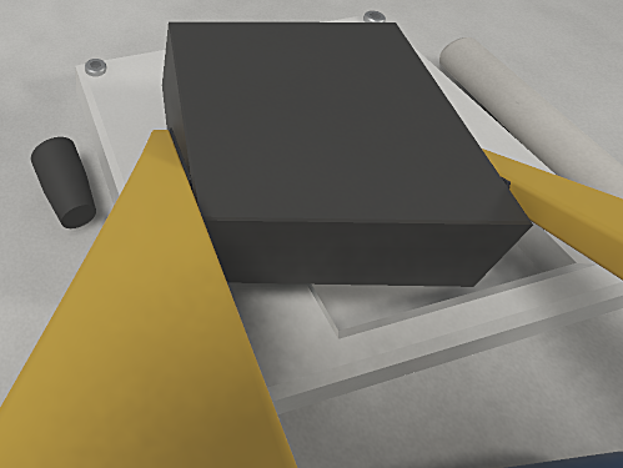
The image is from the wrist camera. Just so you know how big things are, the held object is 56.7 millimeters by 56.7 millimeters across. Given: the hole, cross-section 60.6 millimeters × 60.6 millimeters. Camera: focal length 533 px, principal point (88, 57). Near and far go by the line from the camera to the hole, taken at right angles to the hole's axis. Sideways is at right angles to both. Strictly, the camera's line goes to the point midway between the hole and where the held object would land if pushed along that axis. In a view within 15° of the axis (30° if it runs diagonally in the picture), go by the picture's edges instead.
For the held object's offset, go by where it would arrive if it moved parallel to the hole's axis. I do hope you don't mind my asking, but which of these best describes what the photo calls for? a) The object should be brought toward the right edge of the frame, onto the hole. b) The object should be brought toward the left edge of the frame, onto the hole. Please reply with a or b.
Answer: a
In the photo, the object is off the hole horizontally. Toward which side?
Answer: The left side
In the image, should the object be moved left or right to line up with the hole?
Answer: Right
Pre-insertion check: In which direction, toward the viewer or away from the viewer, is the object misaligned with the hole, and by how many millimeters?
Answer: Toward the viewer, 18.8 mm
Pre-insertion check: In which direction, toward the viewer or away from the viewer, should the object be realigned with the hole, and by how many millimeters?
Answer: Away from the viewer, 18.8 mm
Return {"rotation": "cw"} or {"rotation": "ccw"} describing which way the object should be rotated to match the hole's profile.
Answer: {"rotation": "ccw"}
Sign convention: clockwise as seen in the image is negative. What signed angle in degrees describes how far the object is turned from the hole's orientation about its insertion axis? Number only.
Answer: -15
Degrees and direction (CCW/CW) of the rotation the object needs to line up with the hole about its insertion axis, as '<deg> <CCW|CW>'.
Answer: 15 CCW
